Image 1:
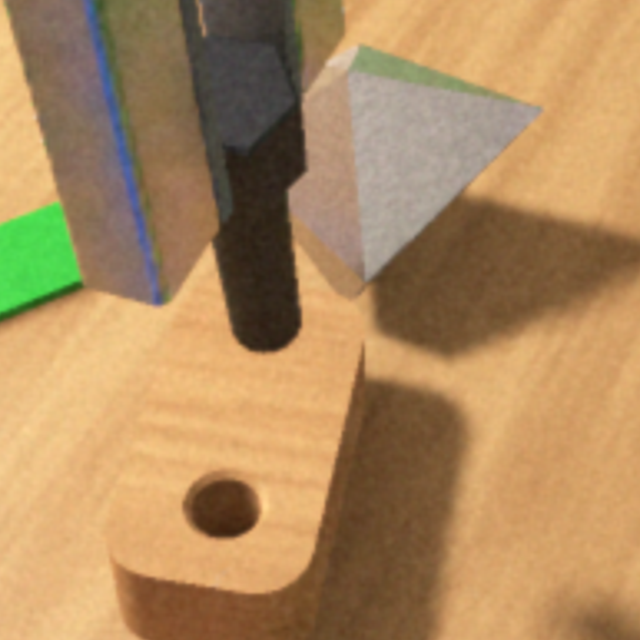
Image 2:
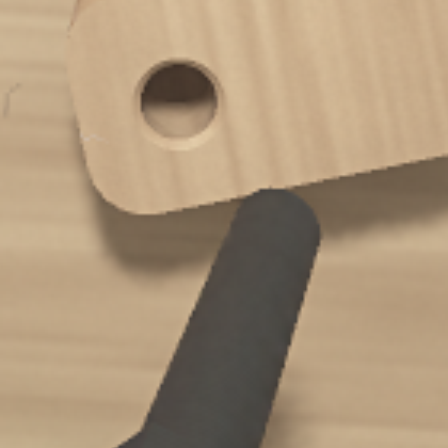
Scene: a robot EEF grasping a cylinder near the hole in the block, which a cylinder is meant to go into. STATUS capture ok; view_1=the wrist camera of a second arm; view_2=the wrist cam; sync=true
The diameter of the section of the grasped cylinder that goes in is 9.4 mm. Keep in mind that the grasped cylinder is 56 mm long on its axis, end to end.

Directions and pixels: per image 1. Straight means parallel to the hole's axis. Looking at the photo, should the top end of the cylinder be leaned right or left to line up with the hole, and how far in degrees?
Right, 3.1°

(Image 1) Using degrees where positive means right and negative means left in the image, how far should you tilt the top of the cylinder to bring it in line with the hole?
3.1°

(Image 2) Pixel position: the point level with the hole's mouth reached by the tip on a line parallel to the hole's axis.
(253, 127)

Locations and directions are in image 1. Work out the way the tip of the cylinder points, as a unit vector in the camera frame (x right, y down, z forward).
[0.03, 0.40, 0.92]

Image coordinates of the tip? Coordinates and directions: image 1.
(265, 320)

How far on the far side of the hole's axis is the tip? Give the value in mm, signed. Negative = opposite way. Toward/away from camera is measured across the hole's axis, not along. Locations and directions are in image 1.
7.2

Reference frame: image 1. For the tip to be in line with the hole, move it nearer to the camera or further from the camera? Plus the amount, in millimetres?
Nearer, 7.2 mm

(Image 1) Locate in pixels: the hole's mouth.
(225, 504)

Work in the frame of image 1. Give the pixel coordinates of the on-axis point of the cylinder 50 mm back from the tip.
(232, 121)

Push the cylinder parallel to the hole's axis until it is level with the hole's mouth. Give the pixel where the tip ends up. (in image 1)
(273, 459)

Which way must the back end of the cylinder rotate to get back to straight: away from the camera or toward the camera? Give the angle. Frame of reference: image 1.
Away from the camera, 16.6°

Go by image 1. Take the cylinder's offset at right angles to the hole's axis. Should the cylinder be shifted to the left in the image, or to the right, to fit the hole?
It should be shifted to the left.

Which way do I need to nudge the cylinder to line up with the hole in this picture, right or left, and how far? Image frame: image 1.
Left, 7.2 mm

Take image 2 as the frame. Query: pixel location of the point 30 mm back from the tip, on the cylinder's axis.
(211, 410)

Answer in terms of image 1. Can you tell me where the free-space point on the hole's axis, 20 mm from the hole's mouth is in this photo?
(217, 419)

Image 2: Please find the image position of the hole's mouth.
(179, 104)

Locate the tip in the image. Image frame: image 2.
(277, 229)

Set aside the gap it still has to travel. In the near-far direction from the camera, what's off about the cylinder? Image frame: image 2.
It's too far from the camera.

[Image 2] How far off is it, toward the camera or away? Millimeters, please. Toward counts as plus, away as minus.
-4.4 mm

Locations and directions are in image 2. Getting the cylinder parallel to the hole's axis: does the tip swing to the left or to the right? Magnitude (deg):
Left, 16.7°

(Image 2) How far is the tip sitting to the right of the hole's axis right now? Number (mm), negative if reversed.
9.2

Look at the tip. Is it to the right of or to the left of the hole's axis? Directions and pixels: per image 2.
Right
